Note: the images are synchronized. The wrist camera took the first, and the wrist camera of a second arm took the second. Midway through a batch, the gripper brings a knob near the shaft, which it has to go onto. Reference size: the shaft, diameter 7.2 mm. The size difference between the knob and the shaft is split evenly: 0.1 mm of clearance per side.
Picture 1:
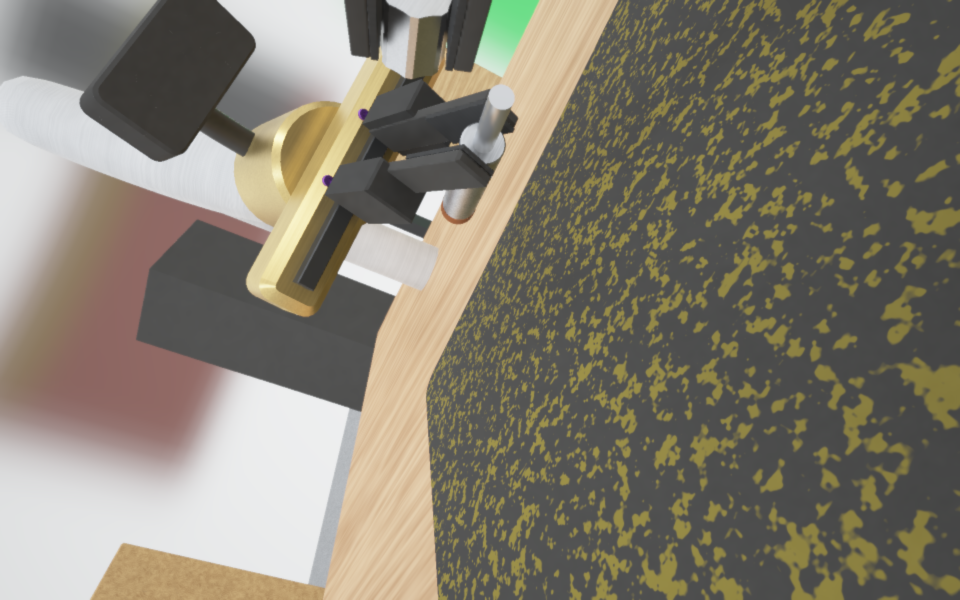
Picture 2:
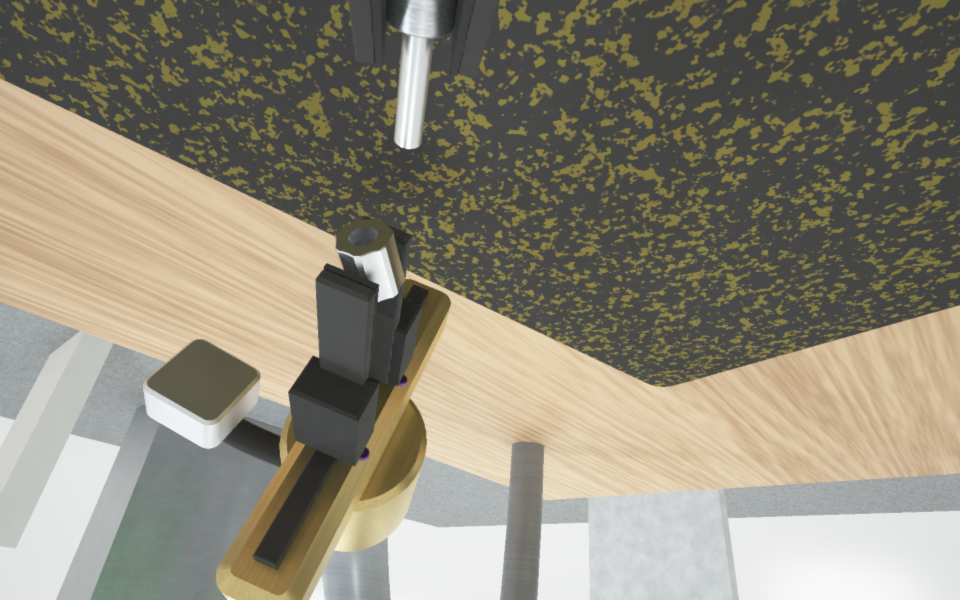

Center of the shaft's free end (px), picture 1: [501, 97]
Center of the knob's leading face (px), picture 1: [411, 55]
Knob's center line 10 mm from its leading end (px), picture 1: [415, 19]
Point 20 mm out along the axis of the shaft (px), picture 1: [518, 55]
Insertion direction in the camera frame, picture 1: [-0.14, 0.11, 0.98]
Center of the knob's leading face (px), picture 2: [363, 236]
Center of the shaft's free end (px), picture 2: [407, 140]
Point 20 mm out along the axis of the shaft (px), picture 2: [401, 198]
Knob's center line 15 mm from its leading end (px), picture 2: [376, 278]
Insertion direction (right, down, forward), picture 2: [0.18, -0.62, -0.76]
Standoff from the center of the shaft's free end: 14.3 mm
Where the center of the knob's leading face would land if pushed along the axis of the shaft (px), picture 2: [364, 192]
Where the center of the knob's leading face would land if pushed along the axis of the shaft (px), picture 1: [410, 85]

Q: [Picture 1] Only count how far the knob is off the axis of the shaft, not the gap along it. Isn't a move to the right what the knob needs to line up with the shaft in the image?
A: Yes

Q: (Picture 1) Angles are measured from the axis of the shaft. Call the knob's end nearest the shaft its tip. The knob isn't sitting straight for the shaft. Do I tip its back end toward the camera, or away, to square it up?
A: Toward

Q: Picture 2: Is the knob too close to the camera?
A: Yes.

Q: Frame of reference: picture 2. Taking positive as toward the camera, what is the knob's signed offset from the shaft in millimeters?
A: +22.8 mm
